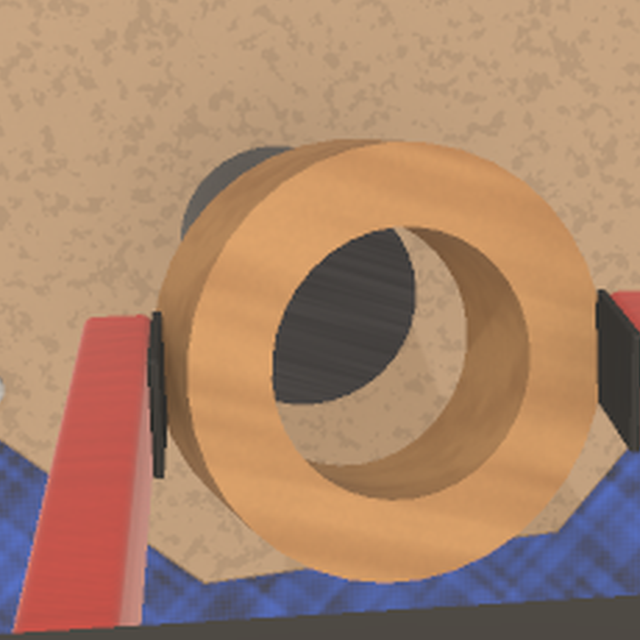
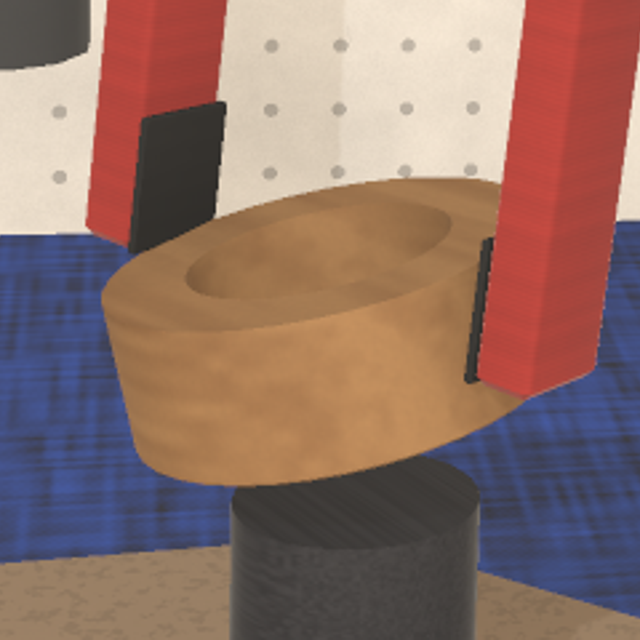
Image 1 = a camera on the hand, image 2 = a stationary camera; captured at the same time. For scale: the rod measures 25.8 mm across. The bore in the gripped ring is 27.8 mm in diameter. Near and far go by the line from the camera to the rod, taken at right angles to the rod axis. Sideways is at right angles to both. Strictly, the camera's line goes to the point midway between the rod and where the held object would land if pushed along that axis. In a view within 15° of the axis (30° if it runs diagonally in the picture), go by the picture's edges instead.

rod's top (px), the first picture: (307, 298)
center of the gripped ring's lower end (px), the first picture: (350, 341)
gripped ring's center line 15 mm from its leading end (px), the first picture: (398, 361)
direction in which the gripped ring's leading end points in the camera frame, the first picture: [-0.31, -0.07, 0.95]
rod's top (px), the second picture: (357, 497)
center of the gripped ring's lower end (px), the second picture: (350, 395)
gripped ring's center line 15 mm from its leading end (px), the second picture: (323, 264)
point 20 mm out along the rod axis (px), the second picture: (361, 320)
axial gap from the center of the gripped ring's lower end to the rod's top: 10 mm
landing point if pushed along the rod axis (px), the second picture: (348, 481)
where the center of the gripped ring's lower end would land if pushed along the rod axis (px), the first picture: (337, 318)
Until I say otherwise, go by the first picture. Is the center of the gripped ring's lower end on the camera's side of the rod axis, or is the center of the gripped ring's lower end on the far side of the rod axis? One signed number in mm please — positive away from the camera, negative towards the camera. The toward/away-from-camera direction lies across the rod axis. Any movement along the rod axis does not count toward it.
4
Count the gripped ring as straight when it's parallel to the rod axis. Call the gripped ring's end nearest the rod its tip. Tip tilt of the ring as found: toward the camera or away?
As found, the tip is tilted 1.7° away from the camera.
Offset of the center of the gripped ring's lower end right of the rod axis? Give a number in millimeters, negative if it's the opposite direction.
2
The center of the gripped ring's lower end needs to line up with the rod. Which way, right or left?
left
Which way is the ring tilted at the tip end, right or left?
Left
